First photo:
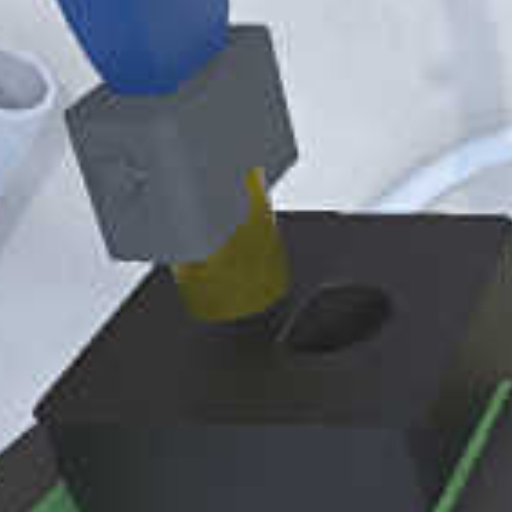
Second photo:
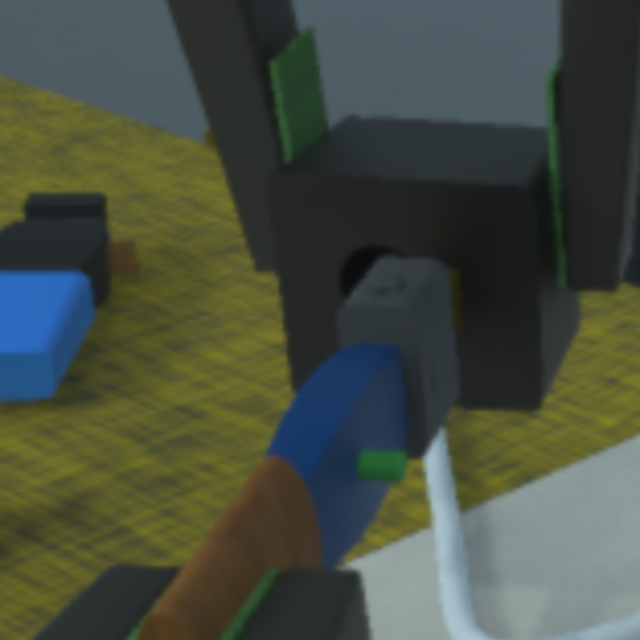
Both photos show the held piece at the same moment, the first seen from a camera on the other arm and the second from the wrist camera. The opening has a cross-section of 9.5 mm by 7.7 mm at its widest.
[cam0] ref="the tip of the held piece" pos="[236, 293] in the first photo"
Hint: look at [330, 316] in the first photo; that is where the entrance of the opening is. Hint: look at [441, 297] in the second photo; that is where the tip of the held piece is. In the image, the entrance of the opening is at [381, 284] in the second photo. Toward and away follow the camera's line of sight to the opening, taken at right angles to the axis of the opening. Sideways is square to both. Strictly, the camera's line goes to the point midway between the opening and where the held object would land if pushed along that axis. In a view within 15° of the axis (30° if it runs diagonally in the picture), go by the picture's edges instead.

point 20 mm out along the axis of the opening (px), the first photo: [271, 108]
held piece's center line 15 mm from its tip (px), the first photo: [191, 132]
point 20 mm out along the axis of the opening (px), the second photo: [319, 359]
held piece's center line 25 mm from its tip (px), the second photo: [369, 407]
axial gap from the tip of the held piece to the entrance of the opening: 2 mm
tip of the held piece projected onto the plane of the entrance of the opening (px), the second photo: [446, 289]
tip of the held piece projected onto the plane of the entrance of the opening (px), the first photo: [243, 313]
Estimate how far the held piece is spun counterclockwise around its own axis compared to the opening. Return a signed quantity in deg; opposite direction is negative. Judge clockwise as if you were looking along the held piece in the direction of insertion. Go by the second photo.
0
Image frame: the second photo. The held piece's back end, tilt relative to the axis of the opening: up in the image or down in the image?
down
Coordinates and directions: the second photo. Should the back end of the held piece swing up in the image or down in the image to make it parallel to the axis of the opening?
up
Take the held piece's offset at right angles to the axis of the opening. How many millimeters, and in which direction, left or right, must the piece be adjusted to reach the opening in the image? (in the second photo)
7 mm, left
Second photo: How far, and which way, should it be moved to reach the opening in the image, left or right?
7 mm left
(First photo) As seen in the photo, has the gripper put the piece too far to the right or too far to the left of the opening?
It has put it too far to the left.
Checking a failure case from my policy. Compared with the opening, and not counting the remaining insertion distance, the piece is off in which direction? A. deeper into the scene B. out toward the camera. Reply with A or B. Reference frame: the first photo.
A
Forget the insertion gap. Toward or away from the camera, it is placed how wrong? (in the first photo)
Too far away from the camera
